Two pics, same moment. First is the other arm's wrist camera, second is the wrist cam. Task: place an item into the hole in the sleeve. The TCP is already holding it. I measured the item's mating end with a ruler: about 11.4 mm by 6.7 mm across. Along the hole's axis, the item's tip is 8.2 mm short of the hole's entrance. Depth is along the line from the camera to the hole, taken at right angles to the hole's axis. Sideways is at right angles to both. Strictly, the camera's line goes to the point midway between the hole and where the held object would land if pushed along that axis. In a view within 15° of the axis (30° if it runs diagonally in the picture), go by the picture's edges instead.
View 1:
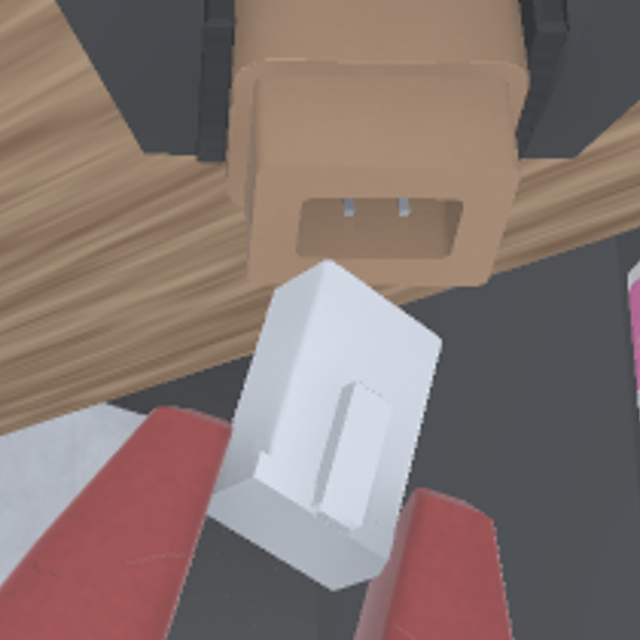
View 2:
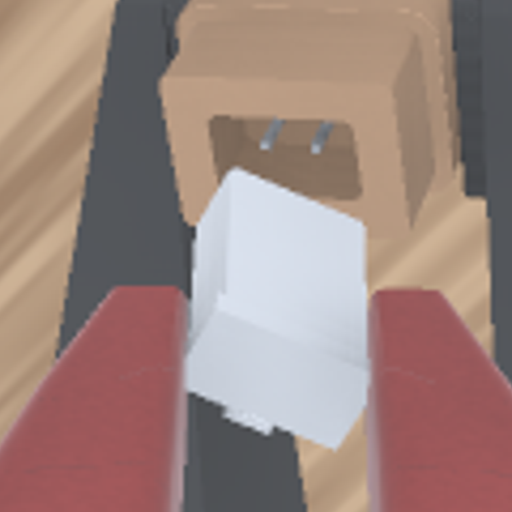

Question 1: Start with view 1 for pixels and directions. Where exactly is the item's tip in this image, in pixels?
(358, 313)

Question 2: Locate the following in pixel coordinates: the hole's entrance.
(378, 229)

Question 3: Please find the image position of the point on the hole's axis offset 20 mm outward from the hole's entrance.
(395, 459)

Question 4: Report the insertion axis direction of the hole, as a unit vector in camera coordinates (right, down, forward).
[0.00, -0.88, 0.47]

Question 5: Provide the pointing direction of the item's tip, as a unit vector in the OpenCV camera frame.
[0.27, -0.84, 0.46]

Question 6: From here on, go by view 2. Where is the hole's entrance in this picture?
(284, 158)

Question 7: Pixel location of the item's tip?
(279, 225)

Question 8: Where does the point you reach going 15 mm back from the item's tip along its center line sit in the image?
(277, 345)

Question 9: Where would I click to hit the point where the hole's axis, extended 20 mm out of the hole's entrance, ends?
(205, 308)

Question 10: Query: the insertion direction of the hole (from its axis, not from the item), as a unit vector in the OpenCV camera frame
[0.29, -0.50, 0.81]

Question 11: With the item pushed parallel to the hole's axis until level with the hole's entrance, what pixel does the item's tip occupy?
(309, 166)

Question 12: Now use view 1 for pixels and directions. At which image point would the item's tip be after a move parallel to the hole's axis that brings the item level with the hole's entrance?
(353, 223)

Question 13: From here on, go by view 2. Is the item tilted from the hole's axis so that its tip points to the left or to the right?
Left

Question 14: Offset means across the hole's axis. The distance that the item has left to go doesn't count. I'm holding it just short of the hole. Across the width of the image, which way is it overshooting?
To the right.

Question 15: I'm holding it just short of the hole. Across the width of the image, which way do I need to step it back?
To the left.

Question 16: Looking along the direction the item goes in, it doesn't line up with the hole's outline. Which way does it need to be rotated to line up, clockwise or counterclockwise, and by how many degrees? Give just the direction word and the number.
counterclockwise 34.4

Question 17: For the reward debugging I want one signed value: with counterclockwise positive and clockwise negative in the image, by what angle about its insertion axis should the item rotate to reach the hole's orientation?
34.4°

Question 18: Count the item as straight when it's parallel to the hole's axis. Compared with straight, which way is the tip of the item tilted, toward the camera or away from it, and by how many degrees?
Away from the camera, 7.8°

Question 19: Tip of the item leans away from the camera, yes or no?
Yes

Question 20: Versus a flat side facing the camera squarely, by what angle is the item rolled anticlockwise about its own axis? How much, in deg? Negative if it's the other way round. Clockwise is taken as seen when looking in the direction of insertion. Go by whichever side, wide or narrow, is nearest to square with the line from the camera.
-25.9

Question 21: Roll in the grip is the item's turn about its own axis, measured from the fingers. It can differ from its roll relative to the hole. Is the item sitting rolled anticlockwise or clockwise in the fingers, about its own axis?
Clockwise

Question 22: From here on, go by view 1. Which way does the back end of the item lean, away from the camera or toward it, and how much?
Toward the camera, 3.0 degrees.
